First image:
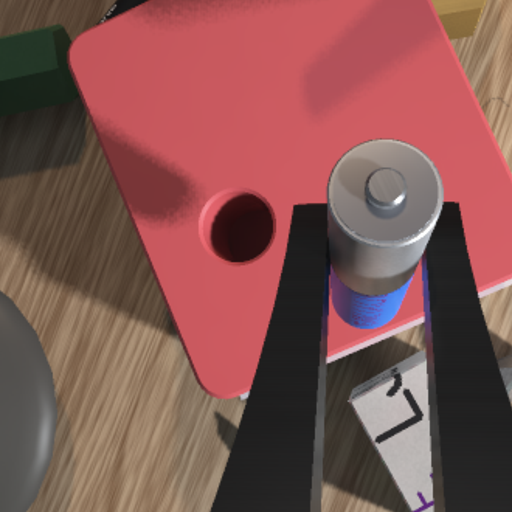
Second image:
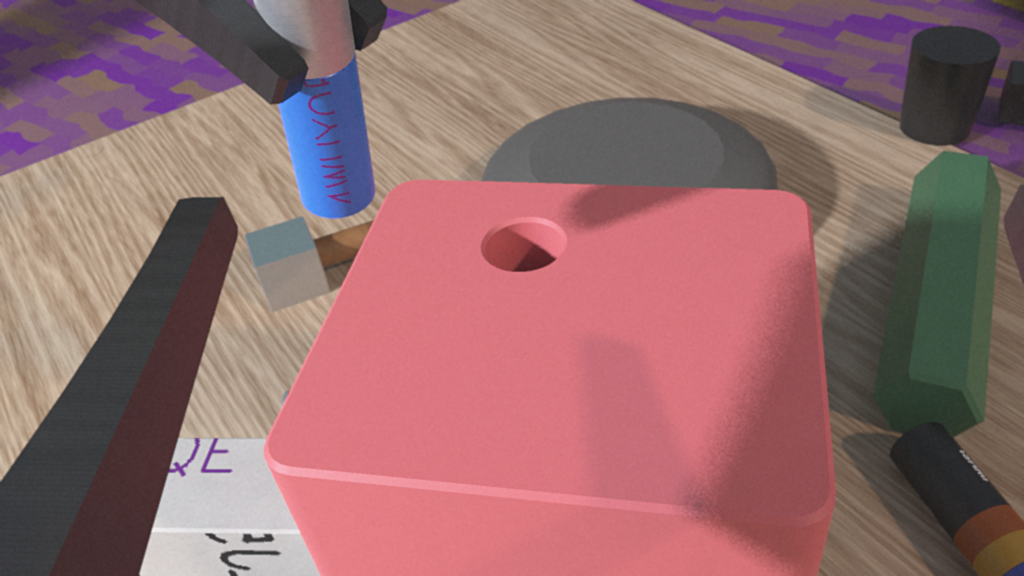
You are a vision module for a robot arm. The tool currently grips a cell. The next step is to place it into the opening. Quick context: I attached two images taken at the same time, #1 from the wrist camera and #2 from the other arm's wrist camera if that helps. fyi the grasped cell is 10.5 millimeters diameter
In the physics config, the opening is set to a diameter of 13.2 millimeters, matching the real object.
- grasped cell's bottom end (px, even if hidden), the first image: [366, 295]
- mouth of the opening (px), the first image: [237, 226]
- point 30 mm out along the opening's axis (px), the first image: [196, 198]
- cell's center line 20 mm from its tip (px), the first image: [372, 260]
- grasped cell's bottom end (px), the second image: [338, 194]
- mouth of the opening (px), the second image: [523, 243]
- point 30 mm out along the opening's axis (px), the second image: [504, 83]
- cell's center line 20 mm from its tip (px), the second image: [316, 78]
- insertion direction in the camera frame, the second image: [0.09, 0.74, 0.67]
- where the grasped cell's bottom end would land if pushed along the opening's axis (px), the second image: [370, 304]
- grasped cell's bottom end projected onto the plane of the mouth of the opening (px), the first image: [367, 299]

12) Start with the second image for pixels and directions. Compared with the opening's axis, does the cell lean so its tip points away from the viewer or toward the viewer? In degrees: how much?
9.3 degrees away

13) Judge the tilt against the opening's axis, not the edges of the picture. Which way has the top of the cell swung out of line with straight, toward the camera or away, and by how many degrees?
Toward the camera, 9.3°

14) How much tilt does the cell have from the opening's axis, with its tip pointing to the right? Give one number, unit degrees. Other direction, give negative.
-5.0

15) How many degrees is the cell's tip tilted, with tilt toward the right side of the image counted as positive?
-5.0°

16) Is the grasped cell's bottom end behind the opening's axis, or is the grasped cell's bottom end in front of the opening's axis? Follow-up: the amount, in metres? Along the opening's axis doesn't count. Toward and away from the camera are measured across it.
0.0074 m in front
